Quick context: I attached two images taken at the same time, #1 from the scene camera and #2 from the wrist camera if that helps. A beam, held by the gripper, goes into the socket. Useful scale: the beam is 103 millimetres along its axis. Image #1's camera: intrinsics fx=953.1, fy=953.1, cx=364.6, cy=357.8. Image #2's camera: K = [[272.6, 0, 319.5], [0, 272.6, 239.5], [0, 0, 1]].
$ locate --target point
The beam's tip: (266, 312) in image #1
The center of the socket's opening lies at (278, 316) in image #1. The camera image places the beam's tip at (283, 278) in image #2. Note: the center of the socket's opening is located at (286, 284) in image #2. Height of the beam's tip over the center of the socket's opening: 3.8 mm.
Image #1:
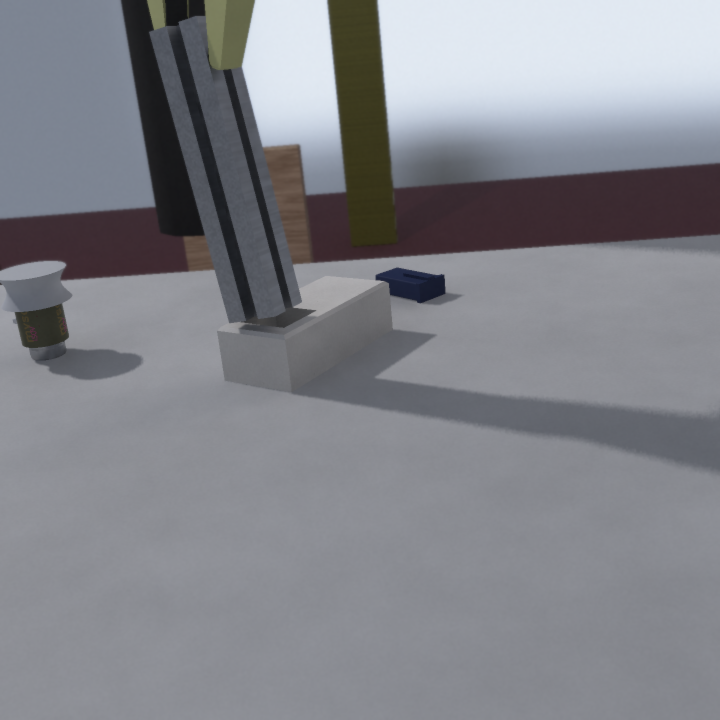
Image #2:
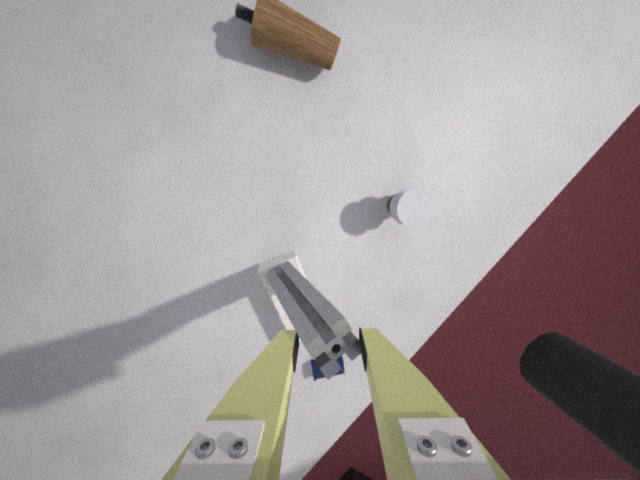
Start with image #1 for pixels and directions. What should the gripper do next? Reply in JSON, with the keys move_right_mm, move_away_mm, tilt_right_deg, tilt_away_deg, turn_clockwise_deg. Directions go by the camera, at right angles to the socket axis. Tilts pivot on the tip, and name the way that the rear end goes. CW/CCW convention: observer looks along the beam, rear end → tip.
{"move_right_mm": 4.5, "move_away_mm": 5.6, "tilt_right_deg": 7, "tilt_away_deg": -8, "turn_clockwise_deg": 9}
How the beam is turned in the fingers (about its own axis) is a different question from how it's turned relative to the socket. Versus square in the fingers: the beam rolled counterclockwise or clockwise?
Counterclockwise
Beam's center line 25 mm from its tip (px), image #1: (248, 246)
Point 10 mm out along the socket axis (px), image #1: (275, 290)
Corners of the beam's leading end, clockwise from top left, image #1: (229, 323), (257, 309), (302, 302), (275, 316)
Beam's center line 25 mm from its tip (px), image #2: (290, 288)
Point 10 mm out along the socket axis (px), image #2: (287, 289)
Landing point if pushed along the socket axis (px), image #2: (282, 276)
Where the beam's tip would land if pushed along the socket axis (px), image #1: (267, 322)
